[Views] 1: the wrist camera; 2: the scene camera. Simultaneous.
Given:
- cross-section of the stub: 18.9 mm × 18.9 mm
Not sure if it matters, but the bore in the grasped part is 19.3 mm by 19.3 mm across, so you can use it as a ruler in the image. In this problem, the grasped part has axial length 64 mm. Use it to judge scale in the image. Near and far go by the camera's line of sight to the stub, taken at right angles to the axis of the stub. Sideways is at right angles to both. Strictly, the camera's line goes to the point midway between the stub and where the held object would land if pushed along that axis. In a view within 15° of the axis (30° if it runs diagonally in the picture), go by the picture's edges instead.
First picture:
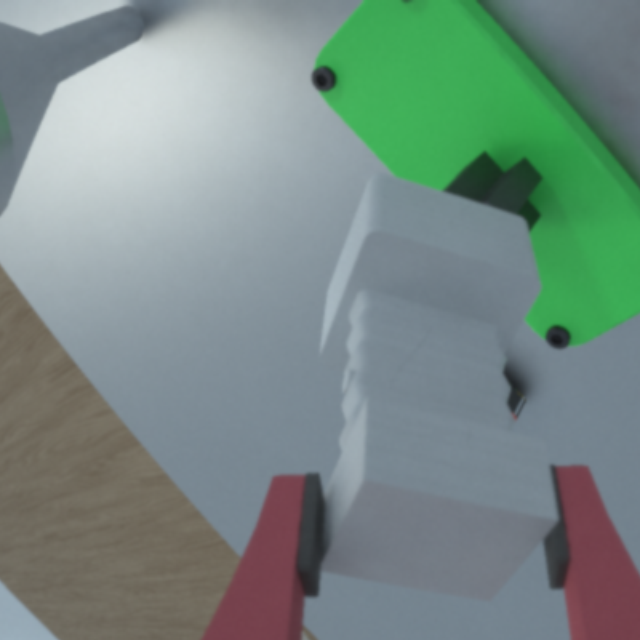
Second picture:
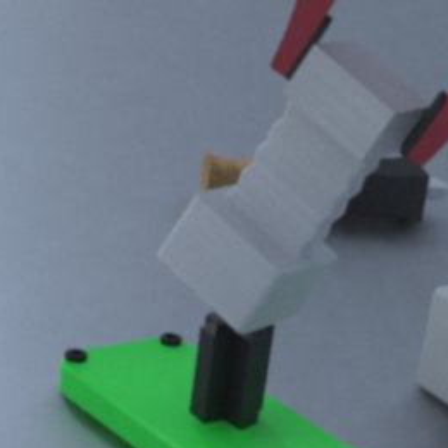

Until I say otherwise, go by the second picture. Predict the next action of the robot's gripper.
Swing the grasped part's back end 25° to the left and 7° away from the viewer, pivoting on its leading end. Turn it 22° clockwise, as seen from its back end. Shift the grasped part 4 mm to the right. Then push it straight on.
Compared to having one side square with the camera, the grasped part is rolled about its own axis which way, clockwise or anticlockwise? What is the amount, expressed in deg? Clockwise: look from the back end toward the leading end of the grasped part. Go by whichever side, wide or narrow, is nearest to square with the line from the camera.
clockwise, 18°
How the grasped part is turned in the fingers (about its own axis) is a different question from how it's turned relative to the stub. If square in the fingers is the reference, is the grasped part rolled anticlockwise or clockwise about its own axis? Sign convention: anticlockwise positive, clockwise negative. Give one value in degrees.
-22
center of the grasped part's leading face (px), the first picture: [424, 260]
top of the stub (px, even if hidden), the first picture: [460, 242]
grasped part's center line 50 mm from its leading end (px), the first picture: [431, 465]
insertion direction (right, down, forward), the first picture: [0.41, -0.59, 0.69]
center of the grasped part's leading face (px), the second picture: [226, 285]
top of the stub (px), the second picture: [238, 319]
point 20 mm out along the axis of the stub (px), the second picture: [249, 243]
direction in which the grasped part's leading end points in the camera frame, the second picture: [-0.47, 0.69, 0.55]
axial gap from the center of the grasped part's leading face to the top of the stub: 8 mm
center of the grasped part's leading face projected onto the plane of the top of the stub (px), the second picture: [222, 317]
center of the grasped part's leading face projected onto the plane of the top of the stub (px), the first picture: [441, 239]
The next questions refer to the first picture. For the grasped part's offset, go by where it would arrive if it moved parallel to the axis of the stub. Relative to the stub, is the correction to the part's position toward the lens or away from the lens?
Toward the lens
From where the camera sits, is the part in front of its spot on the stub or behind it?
behind
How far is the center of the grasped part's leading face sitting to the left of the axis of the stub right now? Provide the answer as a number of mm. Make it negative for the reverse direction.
3
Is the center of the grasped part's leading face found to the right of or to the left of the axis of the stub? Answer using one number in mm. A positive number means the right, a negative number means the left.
-3
